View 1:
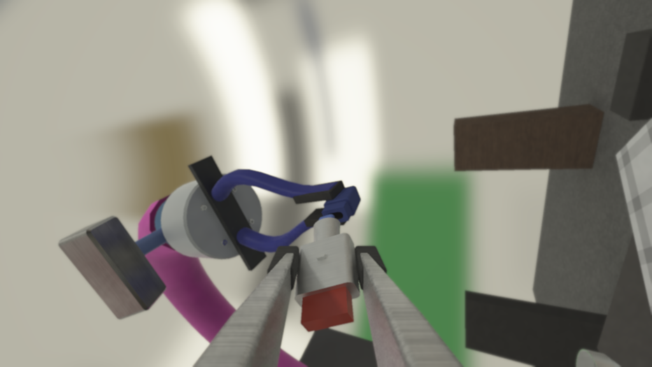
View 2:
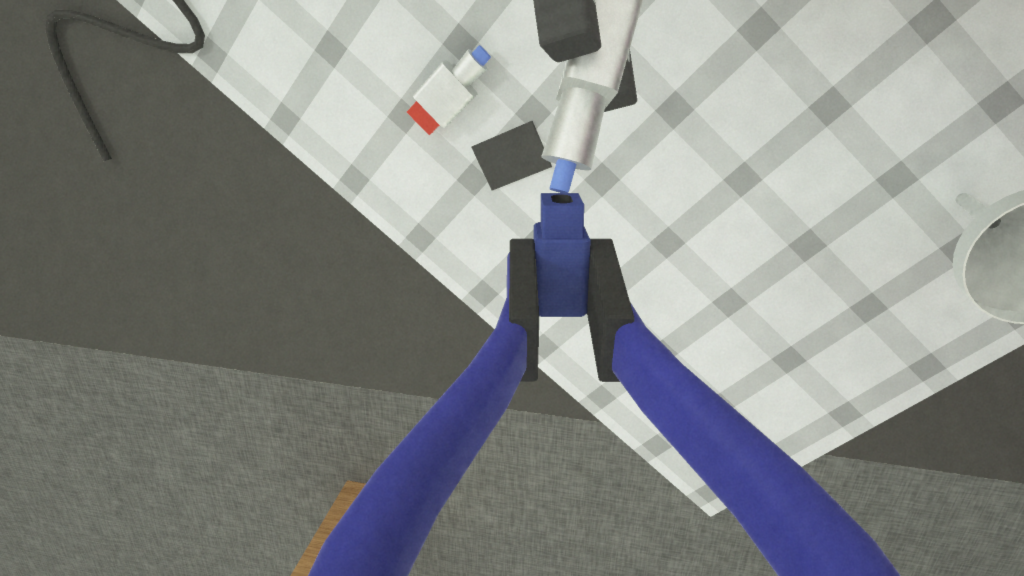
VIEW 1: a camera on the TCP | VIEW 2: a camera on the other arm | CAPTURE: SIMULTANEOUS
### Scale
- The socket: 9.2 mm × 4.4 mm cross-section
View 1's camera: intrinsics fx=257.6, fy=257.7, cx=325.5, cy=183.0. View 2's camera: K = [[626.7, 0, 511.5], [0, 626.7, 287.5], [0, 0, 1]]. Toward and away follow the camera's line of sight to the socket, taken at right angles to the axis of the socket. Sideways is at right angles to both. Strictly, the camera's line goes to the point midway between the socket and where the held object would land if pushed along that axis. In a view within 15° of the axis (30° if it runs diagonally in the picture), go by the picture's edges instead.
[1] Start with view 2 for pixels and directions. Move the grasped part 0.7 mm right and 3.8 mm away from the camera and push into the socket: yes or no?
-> No. Swing the grasped part's rear end 14° left and 15° toward the camera, pivoting on its tip. Then make that move, and slide it straight in.
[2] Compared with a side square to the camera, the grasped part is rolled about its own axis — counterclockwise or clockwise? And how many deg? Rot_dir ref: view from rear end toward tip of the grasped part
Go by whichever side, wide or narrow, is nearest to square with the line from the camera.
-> counterclockwise, 3°
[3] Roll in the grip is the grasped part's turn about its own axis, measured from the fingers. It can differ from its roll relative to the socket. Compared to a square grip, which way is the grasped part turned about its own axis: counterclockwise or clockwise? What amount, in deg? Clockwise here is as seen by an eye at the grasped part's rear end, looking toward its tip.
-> counterclockwise, 23°
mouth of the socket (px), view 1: x=335, y=216
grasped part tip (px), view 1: x=326, y=218
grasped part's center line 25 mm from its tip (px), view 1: x=326, y=256
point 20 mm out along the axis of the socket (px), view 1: x=322, y=238
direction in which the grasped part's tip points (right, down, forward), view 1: [0.00, -0.55, 0.83]
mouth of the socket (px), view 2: x=561, y=198
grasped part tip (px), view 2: x=558, y=191
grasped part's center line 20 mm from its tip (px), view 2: x=584, y=94
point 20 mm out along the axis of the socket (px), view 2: x=564, y=100
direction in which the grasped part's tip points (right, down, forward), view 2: [-0.26, 0.96, 0.10]
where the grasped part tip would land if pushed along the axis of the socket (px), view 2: x=558, y=202
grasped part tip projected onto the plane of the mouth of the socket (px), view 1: x=328, y=215
